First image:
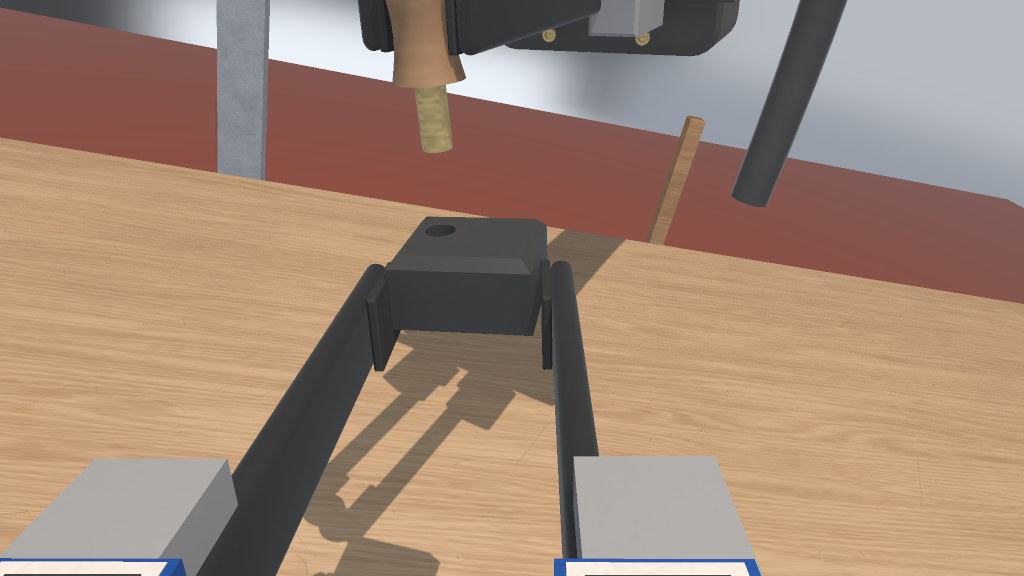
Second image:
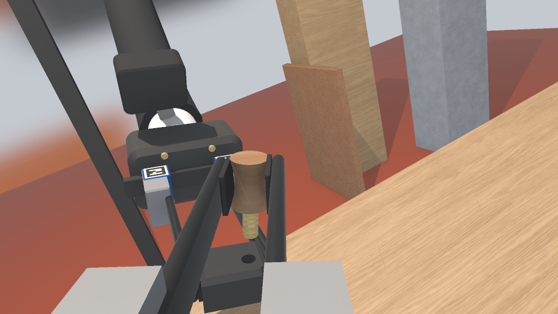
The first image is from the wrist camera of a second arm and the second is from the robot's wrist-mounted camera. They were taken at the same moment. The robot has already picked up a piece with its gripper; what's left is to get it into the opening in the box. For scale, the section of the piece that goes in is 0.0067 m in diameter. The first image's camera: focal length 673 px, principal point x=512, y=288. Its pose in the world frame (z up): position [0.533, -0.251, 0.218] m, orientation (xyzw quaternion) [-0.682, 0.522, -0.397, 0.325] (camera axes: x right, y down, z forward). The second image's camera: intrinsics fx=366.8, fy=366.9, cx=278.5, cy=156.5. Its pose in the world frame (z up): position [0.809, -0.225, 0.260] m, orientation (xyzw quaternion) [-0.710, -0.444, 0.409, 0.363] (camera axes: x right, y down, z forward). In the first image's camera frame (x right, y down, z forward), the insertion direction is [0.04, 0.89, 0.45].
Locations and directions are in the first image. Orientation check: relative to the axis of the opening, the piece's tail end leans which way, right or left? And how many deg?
left, 2 degrees

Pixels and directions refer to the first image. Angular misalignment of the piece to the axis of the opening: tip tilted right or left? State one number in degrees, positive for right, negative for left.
2

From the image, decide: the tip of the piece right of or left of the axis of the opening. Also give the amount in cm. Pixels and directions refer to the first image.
right, 0.11 cm

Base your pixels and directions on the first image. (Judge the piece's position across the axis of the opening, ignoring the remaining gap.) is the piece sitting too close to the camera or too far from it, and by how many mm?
too far from the camera, 6.1 mm

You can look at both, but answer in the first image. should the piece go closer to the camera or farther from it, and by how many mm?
closer to the camera, 6.1 mm

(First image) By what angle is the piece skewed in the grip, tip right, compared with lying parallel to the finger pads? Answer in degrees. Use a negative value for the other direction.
3
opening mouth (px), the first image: x=440, y=230
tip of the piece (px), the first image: x=437, y=149
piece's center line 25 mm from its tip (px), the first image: x=422, y=27
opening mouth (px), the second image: x=248, y=258
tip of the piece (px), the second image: x=250, y=234
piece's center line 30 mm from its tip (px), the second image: x=249, y=170
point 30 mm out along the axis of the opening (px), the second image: x=245, y=200
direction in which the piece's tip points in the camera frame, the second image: [-0.02, 0.93, 0.36]
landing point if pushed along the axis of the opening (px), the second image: x=252, y=266
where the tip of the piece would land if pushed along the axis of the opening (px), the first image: x=444, y=220
